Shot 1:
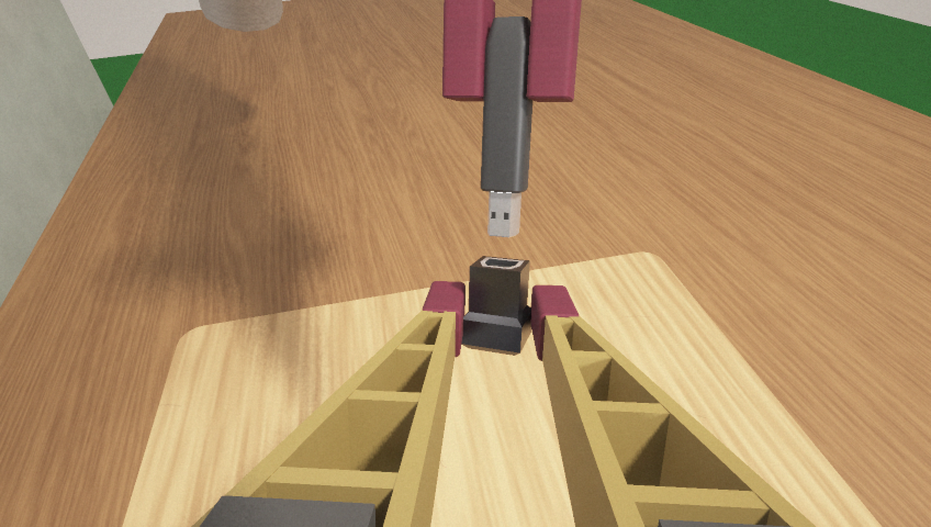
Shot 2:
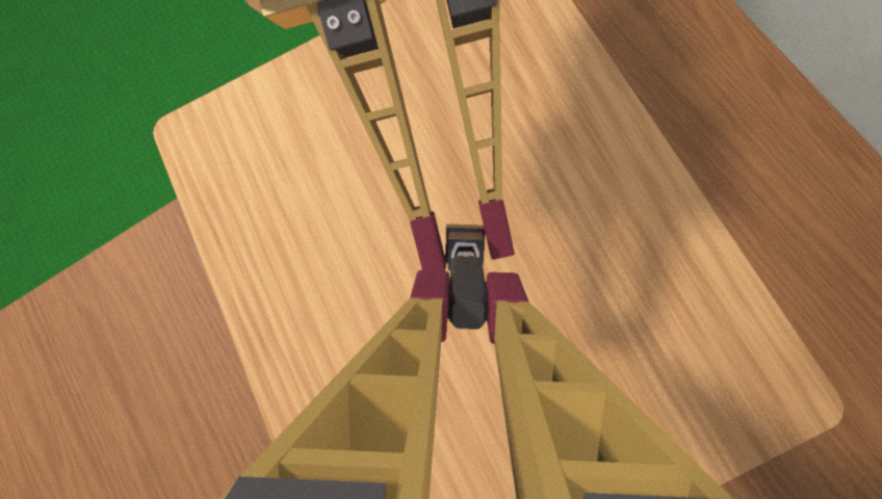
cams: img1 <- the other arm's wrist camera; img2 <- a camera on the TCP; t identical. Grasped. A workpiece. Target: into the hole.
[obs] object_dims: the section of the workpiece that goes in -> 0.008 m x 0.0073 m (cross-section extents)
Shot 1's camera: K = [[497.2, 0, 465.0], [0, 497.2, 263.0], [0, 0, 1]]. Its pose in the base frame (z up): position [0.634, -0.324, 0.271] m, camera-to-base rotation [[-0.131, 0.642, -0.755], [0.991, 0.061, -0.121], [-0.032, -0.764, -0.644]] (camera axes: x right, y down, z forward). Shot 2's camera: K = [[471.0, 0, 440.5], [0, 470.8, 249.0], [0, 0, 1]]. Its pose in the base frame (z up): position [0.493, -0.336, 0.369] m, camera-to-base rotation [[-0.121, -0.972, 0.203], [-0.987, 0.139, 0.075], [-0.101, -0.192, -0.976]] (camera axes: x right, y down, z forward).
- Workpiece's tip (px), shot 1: (502,234)
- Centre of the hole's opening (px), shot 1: (500,263)
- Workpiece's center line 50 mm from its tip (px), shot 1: (511,37)
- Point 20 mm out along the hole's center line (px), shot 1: (504,190)
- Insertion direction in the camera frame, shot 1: [-0.03, 0.97, 0.24]
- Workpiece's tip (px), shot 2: (465,261)
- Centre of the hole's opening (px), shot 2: (465,255)
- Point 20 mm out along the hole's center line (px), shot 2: (466,270)
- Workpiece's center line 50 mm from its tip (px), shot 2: (467,310)
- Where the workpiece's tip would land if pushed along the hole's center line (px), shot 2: (465,255)
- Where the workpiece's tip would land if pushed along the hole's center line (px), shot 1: (500,263)

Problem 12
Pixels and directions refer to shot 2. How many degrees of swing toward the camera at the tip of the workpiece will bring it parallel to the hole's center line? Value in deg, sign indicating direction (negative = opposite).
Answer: 0

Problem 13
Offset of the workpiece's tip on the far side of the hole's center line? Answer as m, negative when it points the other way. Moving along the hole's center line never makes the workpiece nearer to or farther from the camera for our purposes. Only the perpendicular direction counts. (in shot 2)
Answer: 0.000
